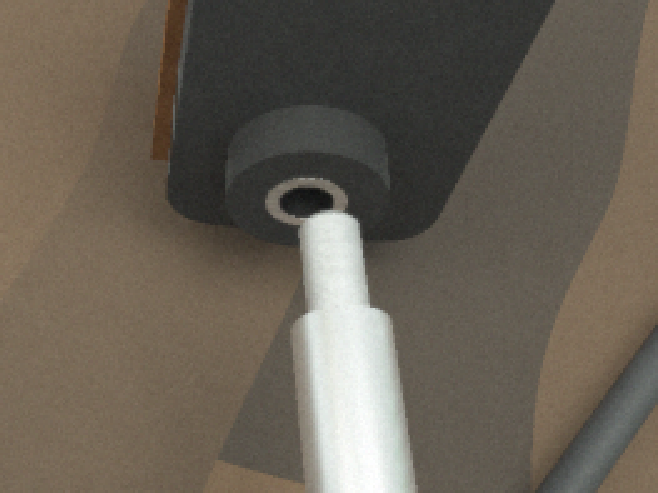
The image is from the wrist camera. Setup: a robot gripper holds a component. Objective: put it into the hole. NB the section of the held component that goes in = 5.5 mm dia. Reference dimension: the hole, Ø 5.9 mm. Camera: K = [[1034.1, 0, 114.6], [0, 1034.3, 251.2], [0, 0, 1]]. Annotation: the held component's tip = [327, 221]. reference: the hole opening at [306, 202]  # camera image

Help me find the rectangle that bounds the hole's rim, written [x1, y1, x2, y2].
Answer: [278, 185, 334, 218]

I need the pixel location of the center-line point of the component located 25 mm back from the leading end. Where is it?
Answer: [359, 483]

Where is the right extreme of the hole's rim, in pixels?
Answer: [334, 201]

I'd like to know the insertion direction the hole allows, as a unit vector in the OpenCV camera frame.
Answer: [0.10, -0.83, 0.54]

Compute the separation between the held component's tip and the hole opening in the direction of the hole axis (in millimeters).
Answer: 10.1 mm

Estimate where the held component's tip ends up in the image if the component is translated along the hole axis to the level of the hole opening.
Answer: [326, 138]

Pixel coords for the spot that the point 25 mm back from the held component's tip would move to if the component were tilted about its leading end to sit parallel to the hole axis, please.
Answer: [332, 476]

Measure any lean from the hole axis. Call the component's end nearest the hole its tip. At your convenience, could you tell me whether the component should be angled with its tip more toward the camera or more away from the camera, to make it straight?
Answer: Away

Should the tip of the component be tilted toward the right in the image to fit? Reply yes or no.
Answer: yes

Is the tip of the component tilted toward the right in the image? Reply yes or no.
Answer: no

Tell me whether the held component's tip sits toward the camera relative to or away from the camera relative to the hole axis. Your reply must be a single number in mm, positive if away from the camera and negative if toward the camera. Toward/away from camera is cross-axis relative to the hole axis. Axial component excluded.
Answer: -10.7

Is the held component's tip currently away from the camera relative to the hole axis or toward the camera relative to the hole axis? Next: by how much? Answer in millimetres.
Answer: toward, 10.7 mm
